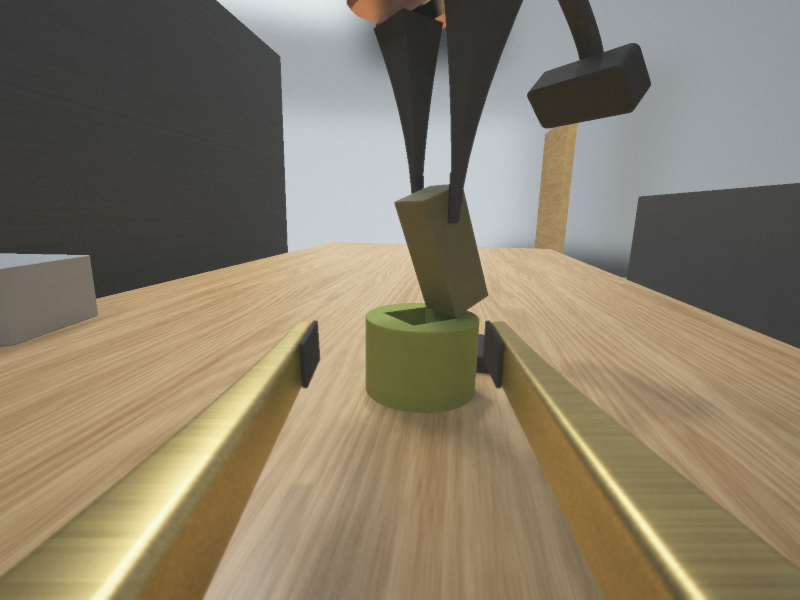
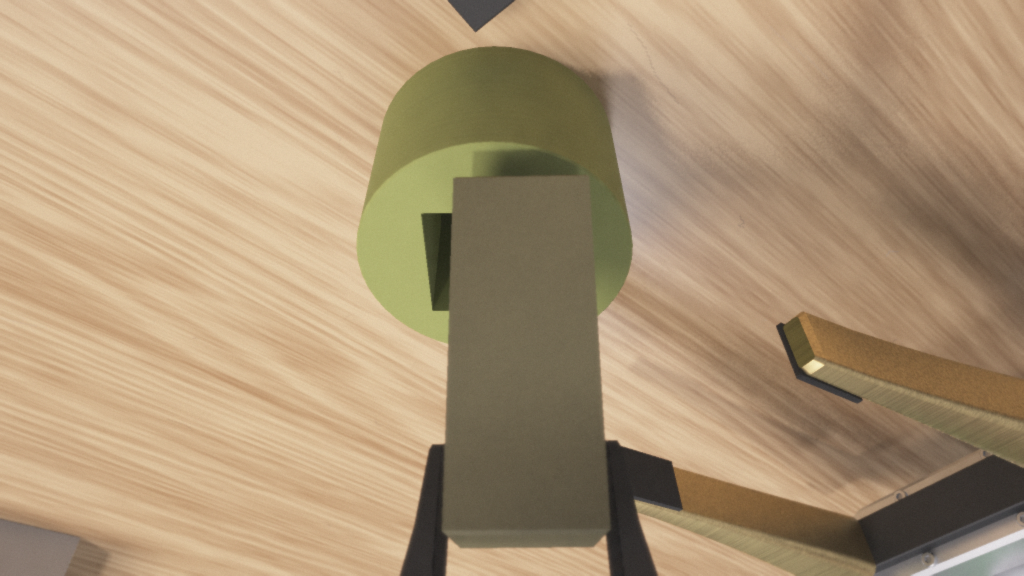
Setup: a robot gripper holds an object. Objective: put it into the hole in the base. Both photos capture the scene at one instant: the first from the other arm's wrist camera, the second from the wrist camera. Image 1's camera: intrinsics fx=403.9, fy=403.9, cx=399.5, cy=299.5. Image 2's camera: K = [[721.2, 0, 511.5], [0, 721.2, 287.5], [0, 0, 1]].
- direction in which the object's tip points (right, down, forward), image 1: [0.29, 0.87, 0.40]
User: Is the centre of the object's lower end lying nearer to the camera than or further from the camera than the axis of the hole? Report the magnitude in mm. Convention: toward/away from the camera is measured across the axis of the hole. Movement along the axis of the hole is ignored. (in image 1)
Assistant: further, 8.0 mm
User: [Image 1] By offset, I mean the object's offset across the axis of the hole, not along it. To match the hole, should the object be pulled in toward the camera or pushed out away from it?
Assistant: Pulled in
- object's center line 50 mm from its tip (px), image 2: (525, 458)
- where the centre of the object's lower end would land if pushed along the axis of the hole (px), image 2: (521, 190)
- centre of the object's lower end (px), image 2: (521, 209)
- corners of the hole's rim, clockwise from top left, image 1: (382, 312), (425, 306), (458, 318), (413, 325)
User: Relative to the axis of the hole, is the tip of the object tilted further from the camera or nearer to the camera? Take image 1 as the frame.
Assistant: further
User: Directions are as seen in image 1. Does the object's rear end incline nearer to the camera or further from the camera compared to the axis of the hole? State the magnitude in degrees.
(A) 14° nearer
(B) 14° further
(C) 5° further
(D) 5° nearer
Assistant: A
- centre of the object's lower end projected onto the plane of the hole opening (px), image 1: (456, 313)
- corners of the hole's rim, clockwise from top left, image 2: (420, 213), (560, 211), (555, 309), (432, 310)
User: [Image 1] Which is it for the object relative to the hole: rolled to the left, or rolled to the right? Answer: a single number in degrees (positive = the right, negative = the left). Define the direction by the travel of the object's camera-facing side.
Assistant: +1
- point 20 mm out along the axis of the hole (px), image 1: (421, 279)
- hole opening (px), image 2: (492, 264)
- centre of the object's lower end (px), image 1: (457, 302)
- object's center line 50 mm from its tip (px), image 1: (434, 218)
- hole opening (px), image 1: (420, 315)
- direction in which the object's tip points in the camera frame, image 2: [-0.01, -0.91, 0.41]
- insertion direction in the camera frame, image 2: [-0.01, -0.69, 0.72]
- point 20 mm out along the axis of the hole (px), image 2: (491, 328)
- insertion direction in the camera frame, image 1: [-0.02, 0.98, 0.22]
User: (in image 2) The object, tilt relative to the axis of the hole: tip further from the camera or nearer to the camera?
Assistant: nearer
